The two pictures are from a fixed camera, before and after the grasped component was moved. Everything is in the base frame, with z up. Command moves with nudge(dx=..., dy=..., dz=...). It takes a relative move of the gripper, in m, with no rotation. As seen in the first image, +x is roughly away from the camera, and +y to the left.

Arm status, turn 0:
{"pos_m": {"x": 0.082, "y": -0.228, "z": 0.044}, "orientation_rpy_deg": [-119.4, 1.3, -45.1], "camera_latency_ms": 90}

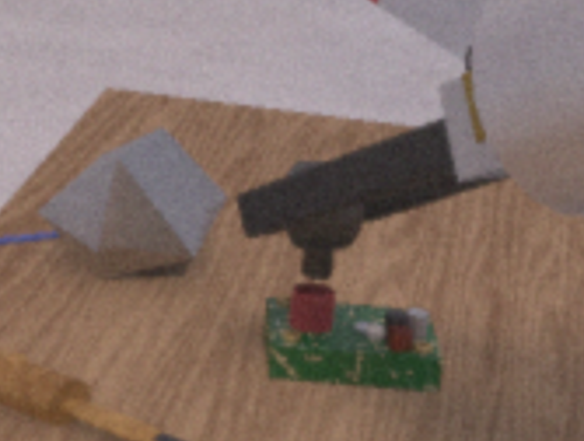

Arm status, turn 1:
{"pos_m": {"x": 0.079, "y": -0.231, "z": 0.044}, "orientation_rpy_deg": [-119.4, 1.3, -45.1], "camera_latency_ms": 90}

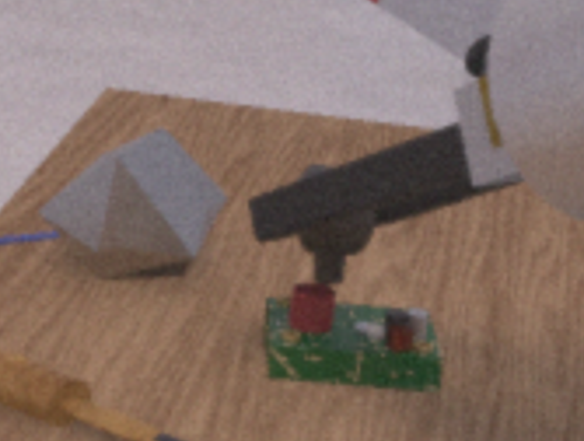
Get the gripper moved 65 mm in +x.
nudge(dx=0.065, dy=0.000, dz=0.000)

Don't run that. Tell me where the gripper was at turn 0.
{"x": 0.082, "y": -0.228, "z": 0.044}

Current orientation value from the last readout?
[-119.4, 1.3, -45.1]

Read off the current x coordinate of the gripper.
0.079
